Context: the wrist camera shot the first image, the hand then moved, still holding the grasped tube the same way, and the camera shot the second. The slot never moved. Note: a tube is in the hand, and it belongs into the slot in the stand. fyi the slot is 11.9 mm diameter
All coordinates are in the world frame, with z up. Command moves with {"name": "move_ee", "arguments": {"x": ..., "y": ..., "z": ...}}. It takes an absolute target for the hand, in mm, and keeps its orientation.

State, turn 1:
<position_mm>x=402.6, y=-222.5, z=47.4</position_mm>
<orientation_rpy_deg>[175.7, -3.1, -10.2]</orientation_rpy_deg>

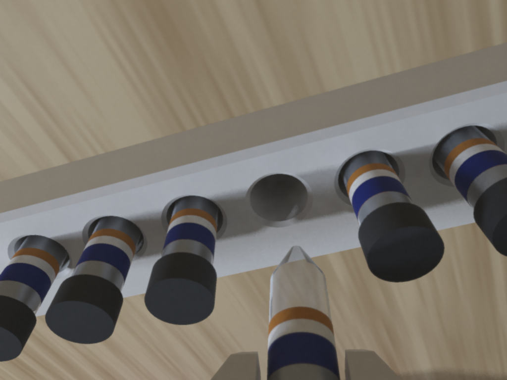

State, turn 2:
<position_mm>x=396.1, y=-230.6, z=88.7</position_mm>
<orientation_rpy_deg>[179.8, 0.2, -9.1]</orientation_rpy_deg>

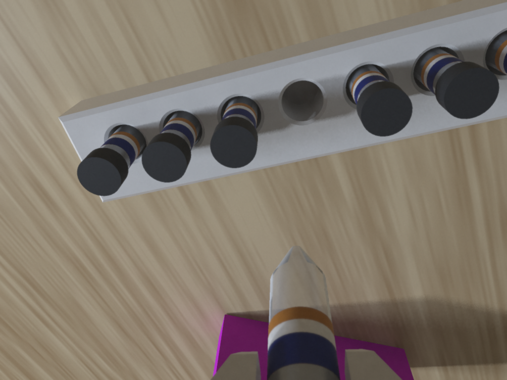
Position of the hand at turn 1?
x=402.6, y=-222.5, z=47.4
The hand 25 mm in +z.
{"name": "move_ee", "arguments": {"x": 396.1, "y": -230.6, "z": 113.7}}
